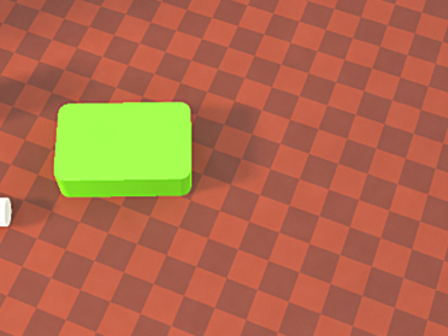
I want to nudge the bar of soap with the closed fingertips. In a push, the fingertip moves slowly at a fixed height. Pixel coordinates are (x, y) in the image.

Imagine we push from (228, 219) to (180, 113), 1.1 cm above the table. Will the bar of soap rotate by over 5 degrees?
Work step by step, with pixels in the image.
In the image, it goes mostly up.
The center of mass is at (125, 149).
The push's line passes right of the center of mass.
Pushing up, right of the center of mass, turns it counterclockwise.
Answer: Yes.
